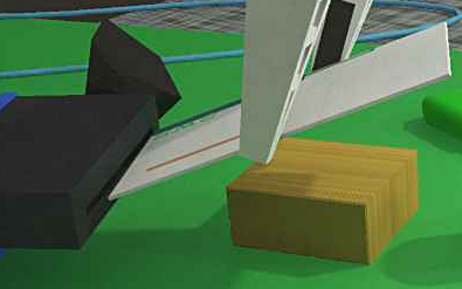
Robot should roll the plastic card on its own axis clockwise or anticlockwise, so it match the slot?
anticlockwise
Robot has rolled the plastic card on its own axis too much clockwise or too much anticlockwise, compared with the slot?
clockwise
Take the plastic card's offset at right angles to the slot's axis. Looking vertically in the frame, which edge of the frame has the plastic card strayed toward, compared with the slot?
The top edge
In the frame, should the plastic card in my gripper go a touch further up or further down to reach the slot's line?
down
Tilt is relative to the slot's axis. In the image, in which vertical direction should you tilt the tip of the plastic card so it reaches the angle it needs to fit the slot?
Up
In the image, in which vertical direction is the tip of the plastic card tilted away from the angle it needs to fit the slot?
Down
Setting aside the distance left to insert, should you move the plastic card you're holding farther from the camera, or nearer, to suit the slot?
Nearer
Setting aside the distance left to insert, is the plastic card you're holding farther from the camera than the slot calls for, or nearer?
Farther
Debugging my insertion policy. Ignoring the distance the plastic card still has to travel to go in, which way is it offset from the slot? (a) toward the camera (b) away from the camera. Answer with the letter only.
b
